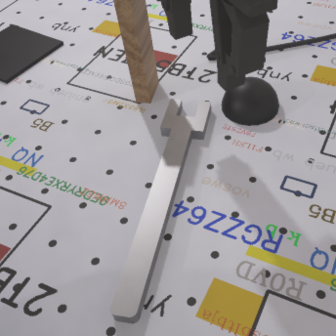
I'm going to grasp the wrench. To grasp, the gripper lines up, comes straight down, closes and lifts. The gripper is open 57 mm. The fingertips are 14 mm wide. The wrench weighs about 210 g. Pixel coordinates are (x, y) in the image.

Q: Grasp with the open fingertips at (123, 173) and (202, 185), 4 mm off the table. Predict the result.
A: It's held firmly, and lifts cleanly.
